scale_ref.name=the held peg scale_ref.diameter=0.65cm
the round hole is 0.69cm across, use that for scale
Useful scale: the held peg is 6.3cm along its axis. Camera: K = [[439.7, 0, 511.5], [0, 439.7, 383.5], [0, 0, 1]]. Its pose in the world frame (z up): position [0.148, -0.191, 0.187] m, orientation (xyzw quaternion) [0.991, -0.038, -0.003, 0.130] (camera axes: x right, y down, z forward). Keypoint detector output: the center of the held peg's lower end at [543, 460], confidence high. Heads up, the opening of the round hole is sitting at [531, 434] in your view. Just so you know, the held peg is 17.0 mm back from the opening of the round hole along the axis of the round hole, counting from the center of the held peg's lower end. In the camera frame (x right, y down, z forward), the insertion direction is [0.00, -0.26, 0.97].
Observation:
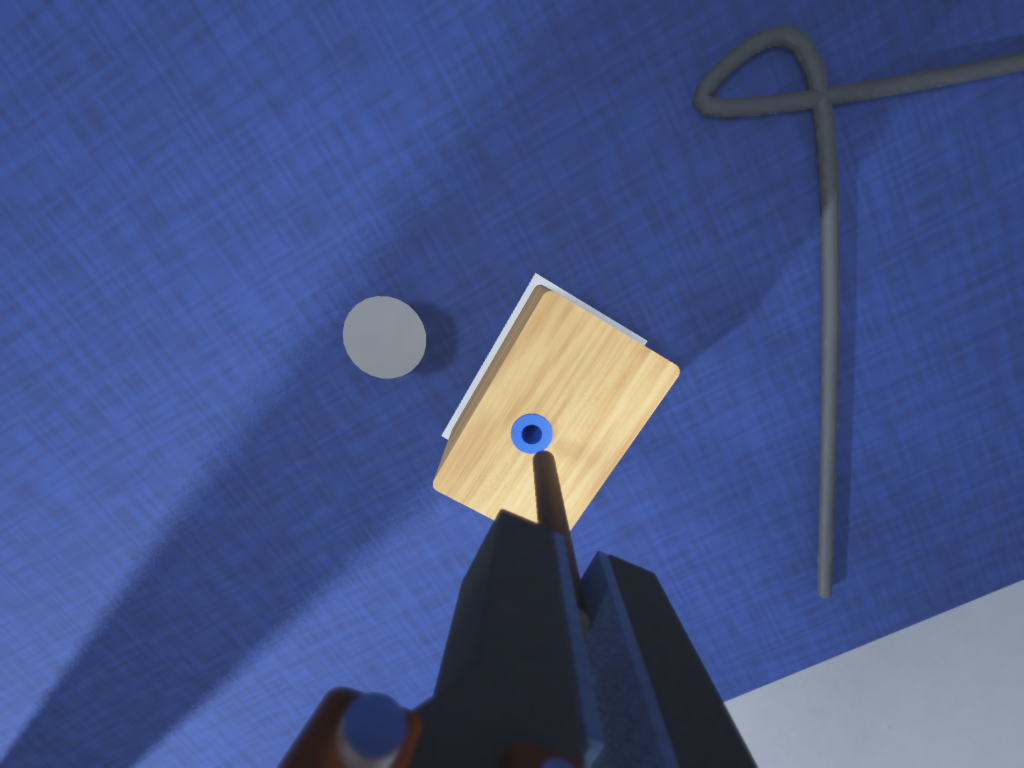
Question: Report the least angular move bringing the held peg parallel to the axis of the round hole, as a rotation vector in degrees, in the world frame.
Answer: [2, 1, 0]

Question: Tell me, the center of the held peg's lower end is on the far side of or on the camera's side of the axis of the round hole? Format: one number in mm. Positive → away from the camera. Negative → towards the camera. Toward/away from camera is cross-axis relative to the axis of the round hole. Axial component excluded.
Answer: +2

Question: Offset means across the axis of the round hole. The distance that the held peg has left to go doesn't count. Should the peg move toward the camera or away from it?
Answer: toward

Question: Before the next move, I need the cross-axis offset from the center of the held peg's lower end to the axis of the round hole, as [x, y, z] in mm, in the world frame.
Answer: [-2.5, 1.6, 0.0]

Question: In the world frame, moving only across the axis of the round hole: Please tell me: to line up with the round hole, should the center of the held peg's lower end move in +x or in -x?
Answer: -x

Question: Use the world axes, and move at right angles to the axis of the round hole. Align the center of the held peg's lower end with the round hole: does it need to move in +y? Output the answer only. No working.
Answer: yes

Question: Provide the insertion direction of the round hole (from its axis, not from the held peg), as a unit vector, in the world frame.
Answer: [0.00, 0.00, -1.00]

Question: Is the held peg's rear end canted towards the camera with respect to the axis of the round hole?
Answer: yes

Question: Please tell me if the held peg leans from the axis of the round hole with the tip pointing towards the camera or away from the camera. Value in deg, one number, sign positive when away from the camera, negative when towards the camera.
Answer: +2
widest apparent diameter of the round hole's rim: 21 px
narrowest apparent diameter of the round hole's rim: 20 px
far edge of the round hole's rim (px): [533, 444]
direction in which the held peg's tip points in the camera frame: [0.01, -0.22, 0.97]
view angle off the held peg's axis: 23 degrees
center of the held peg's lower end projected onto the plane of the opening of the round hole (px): [539, 438]
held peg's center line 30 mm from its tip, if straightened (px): [553, 518]
